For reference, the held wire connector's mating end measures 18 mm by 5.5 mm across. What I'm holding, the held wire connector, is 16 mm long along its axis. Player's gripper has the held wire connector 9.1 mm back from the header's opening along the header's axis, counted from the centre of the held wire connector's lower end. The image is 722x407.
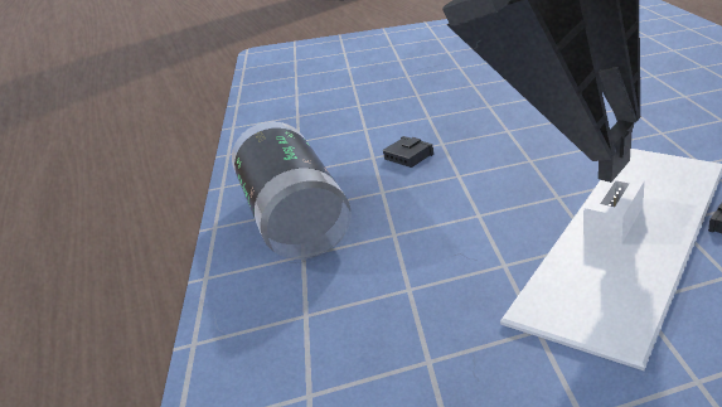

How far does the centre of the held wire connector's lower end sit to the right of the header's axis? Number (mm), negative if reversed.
-0.7
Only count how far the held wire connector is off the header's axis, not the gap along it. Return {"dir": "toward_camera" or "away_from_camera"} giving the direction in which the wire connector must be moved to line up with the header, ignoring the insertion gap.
{"dir": "toward_camera"}
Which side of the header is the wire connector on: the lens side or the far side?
the far side
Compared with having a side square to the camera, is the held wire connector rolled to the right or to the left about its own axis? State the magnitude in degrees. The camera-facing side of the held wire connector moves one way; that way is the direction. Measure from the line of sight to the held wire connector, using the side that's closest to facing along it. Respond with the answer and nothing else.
left, 21°
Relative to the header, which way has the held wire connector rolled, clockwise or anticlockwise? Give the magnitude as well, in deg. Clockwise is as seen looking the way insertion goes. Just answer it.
clockwise, 4°
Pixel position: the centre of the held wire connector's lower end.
(614, 170)
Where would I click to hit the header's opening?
(615, 193)
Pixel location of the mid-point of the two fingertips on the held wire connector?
(617, 138)
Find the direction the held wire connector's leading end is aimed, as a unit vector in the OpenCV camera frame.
[0.04, 0.84, 0.54]
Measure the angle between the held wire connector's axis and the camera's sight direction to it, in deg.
60°
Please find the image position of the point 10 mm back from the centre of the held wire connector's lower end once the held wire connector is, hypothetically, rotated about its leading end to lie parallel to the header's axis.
(615, 147)
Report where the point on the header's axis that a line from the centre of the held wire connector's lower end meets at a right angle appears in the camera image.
(616, 173)
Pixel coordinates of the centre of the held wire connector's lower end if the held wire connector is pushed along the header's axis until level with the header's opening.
(613, 190)
